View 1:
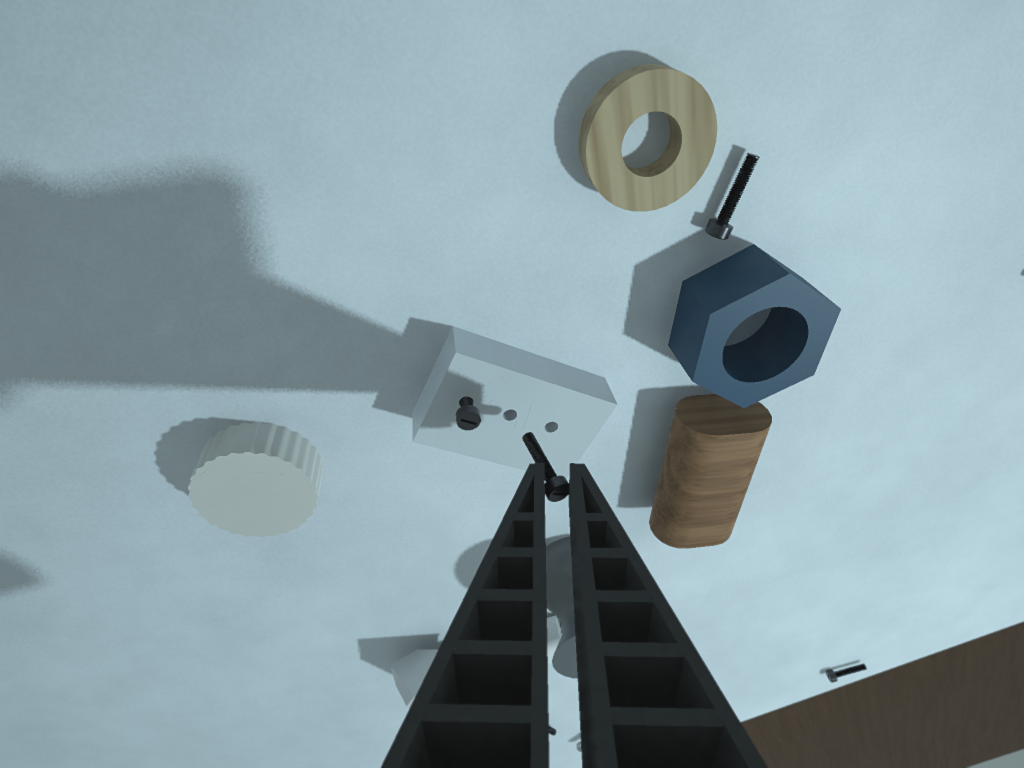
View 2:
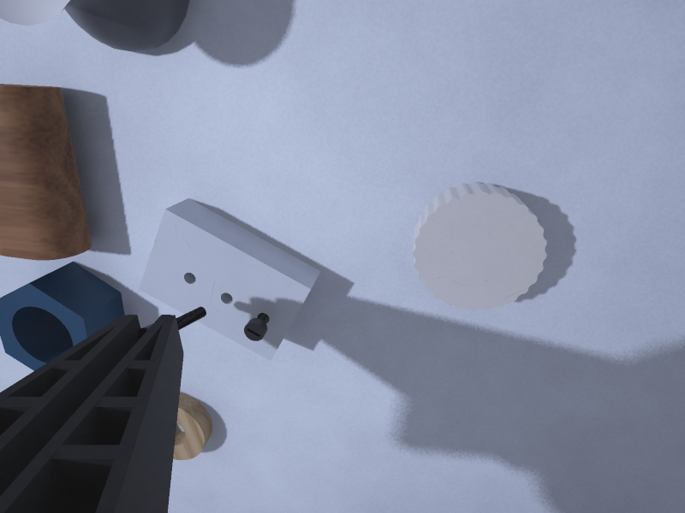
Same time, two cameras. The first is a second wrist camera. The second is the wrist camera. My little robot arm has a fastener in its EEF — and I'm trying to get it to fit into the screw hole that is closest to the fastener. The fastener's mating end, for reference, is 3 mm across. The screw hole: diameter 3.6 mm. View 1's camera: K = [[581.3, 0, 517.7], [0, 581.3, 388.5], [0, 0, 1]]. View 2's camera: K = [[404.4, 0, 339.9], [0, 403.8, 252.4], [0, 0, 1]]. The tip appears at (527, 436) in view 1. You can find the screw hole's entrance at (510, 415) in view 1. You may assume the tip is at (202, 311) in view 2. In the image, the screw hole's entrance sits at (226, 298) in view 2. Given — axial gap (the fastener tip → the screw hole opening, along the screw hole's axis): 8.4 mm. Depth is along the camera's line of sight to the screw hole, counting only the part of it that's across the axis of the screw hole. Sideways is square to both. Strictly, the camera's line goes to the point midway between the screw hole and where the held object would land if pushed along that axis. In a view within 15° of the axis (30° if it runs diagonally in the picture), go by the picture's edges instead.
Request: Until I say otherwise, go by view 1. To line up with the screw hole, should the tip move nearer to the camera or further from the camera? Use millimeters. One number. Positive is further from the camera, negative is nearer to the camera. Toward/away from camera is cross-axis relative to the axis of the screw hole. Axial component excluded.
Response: -1

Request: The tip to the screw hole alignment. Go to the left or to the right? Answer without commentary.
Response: left

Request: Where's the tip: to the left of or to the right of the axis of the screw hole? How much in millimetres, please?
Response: 3 mm right

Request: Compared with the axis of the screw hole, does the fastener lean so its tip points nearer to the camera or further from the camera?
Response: nearer

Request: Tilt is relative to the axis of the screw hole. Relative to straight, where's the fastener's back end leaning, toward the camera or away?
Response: It's leaning away from the camera.
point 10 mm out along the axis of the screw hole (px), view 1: (515, 441)
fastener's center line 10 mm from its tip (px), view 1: (544, 466)
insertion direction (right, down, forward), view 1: [-0.15, -0.59, 0.80]
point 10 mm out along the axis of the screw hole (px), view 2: (210, 316)
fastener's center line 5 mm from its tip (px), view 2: (188, 318)
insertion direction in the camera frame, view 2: [0.18, -0.36, 0.91]
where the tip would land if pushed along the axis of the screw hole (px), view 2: (216, 297)
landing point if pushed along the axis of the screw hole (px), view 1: (522, 414)

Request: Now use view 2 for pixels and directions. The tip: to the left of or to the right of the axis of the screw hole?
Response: left
